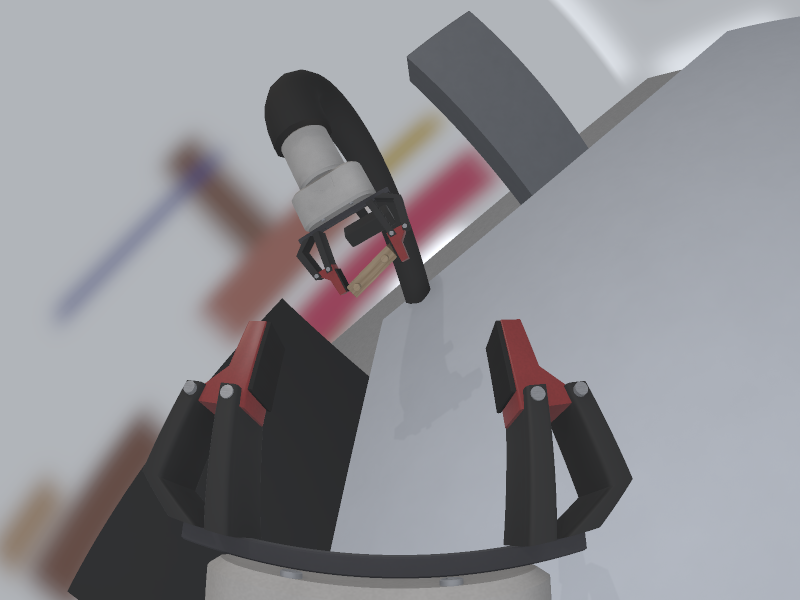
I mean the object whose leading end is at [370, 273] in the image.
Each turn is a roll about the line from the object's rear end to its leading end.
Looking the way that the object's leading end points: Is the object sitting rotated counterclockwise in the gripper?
No

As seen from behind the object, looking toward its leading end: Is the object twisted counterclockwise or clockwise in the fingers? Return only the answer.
Clockwise

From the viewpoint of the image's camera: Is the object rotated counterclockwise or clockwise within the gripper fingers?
Counterclockwise

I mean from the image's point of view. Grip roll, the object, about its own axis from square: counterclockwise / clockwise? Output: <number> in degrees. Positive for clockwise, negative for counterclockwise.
-17

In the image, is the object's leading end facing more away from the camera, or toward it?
Toward
